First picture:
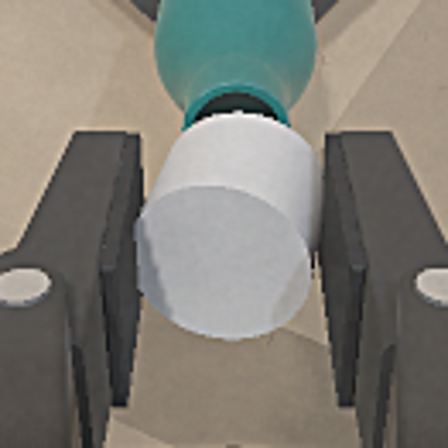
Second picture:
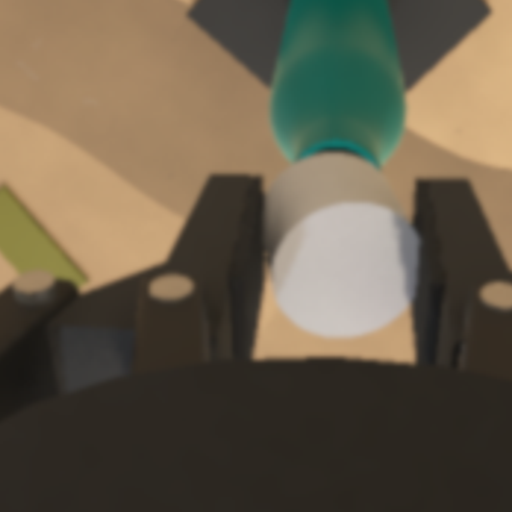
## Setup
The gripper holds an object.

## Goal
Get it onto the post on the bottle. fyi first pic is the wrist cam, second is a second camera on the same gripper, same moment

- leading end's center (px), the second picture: [328, 216]
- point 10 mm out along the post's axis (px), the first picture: [236, 169]
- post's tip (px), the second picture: [336, 180]
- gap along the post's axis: 13.1 mm
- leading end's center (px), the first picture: [245, 186]
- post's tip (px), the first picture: [236, 133]
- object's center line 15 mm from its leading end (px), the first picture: [221, 257]

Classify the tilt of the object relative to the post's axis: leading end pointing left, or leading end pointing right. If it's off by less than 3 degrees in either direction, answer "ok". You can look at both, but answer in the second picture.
left

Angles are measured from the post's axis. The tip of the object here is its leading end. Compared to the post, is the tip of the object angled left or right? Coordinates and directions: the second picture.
Left.

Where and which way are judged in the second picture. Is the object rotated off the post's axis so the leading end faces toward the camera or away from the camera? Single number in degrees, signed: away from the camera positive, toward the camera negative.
2

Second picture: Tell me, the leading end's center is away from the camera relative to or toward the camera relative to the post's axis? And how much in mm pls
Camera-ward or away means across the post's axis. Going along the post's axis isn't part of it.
toward, 0.6 mm
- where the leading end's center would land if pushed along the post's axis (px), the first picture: [243, 137]
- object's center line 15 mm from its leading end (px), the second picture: [346, 267]
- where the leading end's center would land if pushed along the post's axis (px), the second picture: [329, 177]
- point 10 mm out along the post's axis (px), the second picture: [335, 210]
